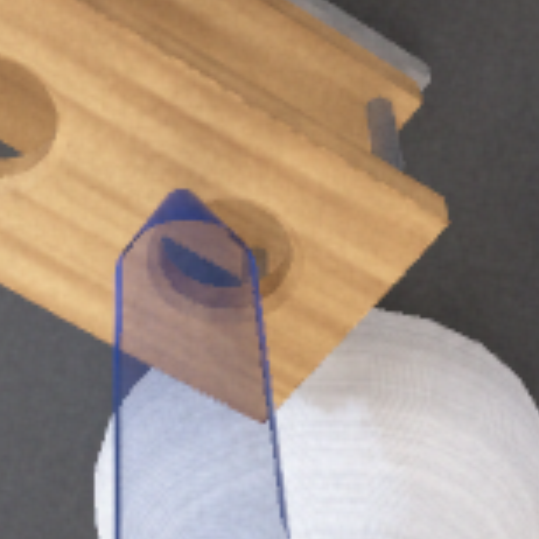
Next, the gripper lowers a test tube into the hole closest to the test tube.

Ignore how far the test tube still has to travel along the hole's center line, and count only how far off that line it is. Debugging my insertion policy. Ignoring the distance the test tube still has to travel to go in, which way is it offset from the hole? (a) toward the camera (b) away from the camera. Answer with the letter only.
a

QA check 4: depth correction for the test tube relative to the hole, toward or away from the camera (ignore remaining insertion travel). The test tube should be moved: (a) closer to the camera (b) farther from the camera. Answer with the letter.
b

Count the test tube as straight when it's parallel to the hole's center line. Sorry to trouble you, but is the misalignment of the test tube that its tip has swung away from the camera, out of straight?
No

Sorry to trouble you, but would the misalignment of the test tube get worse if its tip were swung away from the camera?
No

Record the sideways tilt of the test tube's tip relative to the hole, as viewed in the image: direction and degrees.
Left, 5°

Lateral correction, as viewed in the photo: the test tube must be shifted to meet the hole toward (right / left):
Right

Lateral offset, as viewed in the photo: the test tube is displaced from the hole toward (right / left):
Left

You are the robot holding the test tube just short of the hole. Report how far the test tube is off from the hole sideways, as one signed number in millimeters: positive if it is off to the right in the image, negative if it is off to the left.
-7 mm
